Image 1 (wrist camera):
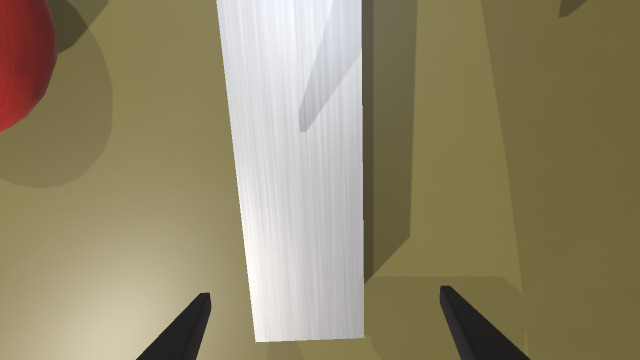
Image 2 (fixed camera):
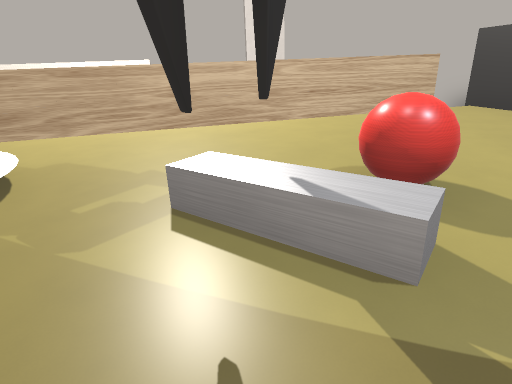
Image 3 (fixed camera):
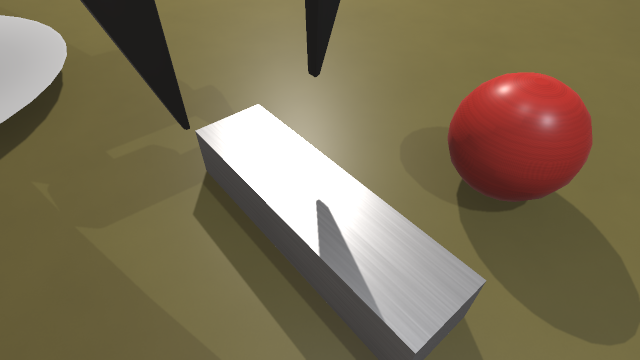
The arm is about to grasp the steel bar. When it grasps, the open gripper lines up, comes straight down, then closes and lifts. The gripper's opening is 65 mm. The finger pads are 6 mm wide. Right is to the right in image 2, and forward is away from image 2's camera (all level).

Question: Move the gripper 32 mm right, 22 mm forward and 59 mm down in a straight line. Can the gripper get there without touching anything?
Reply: No.
